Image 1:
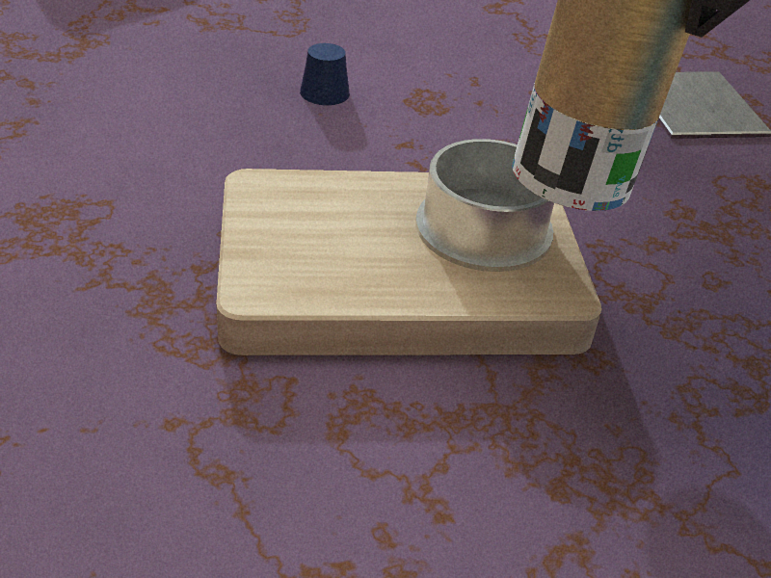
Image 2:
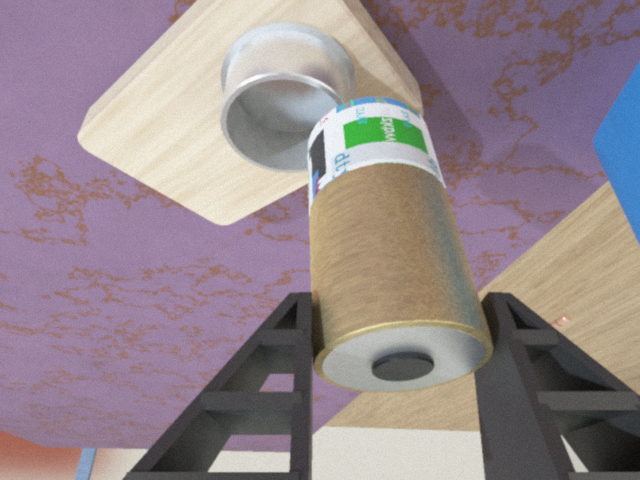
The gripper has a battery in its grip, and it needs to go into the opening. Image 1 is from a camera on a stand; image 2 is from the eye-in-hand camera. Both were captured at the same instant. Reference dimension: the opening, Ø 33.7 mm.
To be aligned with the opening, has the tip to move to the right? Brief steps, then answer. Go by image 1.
Tip at (570, 178), opening at (494, 172)
Gap along the axis ≈ 7.6 mm
Pushed straight in, it lands at (565, 201)
Its miss has a component of 75.6 px to the right
Scale that way ≈ 3.56 px/mm
Offset = 75.6 / 3.56 = 21.2 mm
=> No

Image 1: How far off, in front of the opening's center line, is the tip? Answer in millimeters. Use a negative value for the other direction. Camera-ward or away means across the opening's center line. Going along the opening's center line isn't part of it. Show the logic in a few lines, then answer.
Image 1: tip at (570, 178), opening at (494, 172)
Image 2: tip at (367, 149), opening at (286, 130)
Let g be the gap along the axis, d the offset away from image 1's camera, and s the offset to the right in image 1
s ≈ 21.2 mm
In image 1 it looks 1.8 mm out along the axis: 0.85 g + 0.53 d - 0.02 s = 1.8
In image 2 it looks 3.2 mm out along the axis: 0.69 g - 0.65 d - 0.33 s = 3.2
Solving: g = 7.5 mm, d = -7.8 mm
=> 7.8

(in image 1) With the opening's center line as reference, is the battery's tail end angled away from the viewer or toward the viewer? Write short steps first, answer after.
If it were straight, the battery would be seen about 58° from end-on
It's seen about 63° from end-on
Its tail end leans 63 - 58 = 5° away from the viewer, so its tip points toward the viewer
=> Away
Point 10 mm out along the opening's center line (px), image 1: (499, 142)
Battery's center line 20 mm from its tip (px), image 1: (592, 113)
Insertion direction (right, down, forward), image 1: [-0.08, 0.76, 0.64]
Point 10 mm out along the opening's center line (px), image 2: (284, 156)
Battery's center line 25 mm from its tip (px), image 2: (378, 217)
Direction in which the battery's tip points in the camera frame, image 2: [-0.04, -0.78, 0.62]
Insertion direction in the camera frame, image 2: [0.00, -0.84, 0.54]
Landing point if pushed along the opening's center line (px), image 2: (366, 129)

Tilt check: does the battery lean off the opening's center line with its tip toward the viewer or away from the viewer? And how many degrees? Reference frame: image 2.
Away, 6°

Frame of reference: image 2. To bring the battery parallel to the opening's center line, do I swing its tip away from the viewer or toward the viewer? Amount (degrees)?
Toward, 6°
